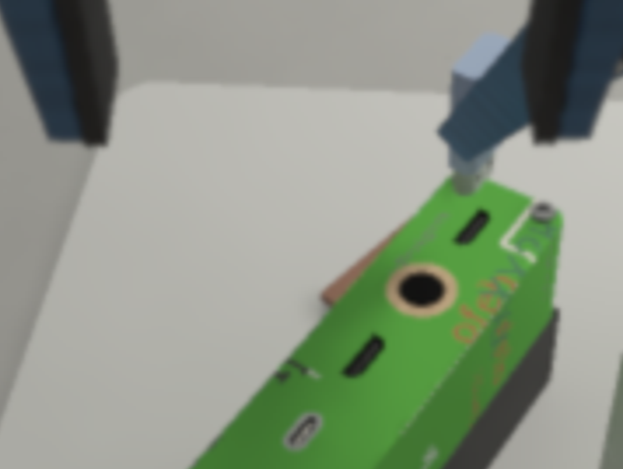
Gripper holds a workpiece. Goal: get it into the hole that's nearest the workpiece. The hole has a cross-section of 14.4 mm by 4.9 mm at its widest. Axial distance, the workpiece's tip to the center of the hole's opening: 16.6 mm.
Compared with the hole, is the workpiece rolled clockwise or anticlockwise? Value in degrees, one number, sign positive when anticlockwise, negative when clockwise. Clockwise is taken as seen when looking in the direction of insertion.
0
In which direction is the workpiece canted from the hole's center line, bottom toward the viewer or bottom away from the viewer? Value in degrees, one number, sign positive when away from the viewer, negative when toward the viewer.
0
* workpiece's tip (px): (475, 180)
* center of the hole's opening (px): (473, 228)
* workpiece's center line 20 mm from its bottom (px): (479, 117)
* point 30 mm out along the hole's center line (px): (478, 139)
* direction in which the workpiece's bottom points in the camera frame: [0.03, 0.67, 0.74]
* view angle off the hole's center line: 45°
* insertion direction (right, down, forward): [0.03, 0.67, 0.74]
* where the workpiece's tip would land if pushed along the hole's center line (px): (473, 227)
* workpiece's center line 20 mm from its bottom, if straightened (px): (479, 117)
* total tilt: 0°
